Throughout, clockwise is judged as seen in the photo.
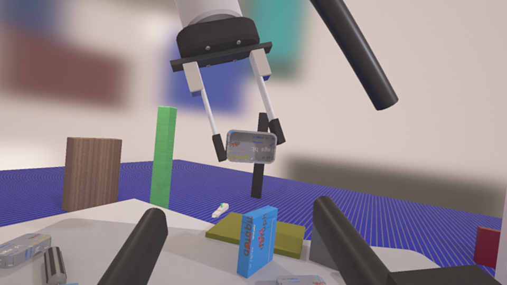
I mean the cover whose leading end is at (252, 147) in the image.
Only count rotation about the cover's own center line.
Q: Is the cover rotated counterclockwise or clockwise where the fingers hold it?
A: Clockwise
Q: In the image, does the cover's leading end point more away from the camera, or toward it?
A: Toward
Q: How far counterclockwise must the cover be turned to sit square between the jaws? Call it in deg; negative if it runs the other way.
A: 20
